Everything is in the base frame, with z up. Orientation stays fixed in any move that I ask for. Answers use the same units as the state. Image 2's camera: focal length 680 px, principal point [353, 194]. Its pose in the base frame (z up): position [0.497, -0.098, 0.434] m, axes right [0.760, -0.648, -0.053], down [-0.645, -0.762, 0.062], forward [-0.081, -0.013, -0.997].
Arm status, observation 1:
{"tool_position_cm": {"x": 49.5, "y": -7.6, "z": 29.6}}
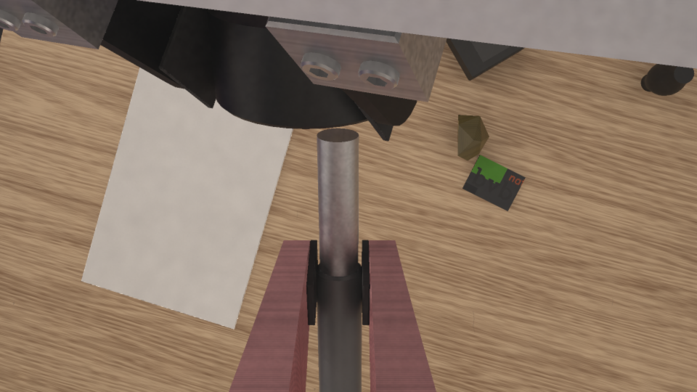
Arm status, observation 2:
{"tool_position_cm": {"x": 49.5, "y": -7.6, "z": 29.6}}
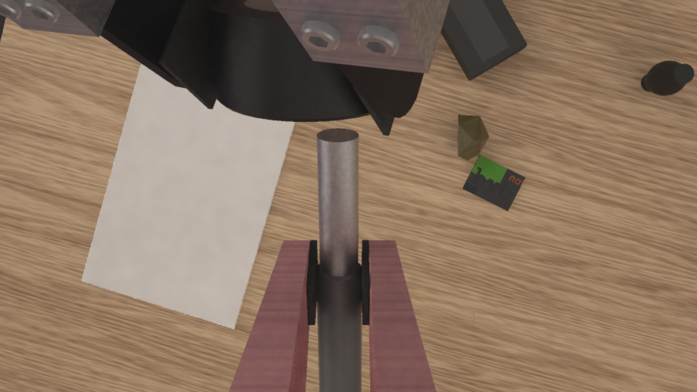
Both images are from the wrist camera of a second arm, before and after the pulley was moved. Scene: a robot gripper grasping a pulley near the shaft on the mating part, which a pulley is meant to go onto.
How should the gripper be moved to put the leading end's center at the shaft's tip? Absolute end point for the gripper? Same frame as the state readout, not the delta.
{"x": 49.3, "y": -8.6, "z": 29.2}

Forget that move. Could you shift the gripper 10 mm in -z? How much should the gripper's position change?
{"x": 0.0, "y": 0.0, "z": -1.0}
